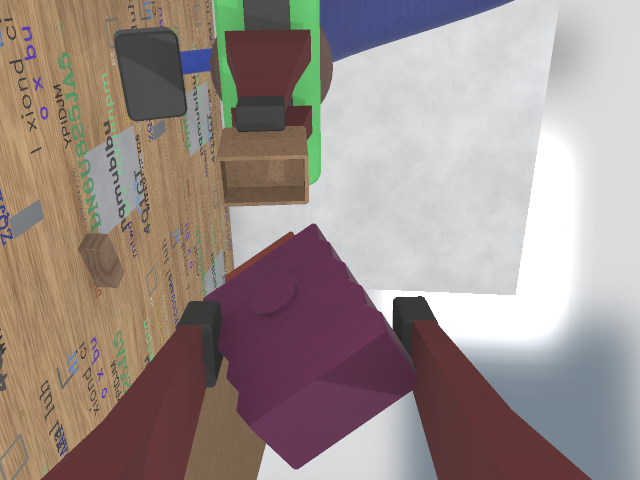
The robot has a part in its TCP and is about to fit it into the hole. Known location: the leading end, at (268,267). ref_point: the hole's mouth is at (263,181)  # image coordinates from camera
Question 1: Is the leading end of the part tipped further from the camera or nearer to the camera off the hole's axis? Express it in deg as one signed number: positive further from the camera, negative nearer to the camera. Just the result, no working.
6
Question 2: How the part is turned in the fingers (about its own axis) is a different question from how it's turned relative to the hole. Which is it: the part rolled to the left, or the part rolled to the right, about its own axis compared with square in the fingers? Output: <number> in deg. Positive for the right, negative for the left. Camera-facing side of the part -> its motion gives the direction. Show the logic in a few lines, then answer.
Across its leading end, its midline runs from (237,288) to (299,245)
Square in the fingers, that would run from (230,274) to (304,260)
So it's rolled about 29° to the left
Final answer: -29
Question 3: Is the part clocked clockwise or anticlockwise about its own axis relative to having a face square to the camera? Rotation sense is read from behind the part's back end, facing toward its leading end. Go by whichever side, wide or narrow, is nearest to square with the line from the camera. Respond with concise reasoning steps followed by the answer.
Across its leading end, its midline runs from (237,288) to (299,245)
Square to the camera, that would run from (234,284) to (302,249)
So it's rolled about 9° anticlockwise
Final answer: anticlockwise
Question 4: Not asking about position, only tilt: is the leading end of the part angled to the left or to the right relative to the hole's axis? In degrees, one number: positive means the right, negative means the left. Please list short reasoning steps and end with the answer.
Leading end at (268,267)
50 mm back along its center line: (324,375)
If it were straight, that would be at (264,394)
The difference has a component of 58.7 px to the right
At about 4.28 px/mm, that's 58.7 / 4.28 = 13.7 mm
Its back end leans asin(13.7 / 50) = 16° that way, so its leading end points to the left
Final answer: -16
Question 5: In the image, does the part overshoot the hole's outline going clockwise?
No.
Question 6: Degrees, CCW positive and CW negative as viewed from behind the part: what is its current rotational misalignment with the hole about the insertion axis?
28°
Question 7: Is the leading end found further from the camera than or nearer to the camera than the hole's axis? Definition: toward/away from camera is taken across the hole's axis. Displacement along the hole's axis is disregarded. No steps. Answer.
further
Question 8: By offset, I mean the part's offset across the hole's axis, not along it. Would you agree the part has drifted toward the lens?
No
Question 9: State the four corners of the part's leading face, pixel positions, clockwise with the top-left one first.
(225,275), (289,231), (309,259), (247,301)
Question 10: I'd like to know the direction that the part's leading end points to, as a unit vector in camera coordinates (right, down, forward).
[-0.33, -0.47, 0.82]
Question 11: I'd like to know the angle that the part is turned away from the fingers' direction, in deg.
22
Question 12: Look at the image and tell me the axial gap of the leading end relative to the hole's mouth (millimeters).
24.1
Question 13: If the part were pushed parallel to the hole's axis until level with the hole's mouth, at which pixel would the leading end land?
(269,225)
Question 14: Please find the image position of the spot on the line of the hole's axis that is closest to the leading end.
(261,220)
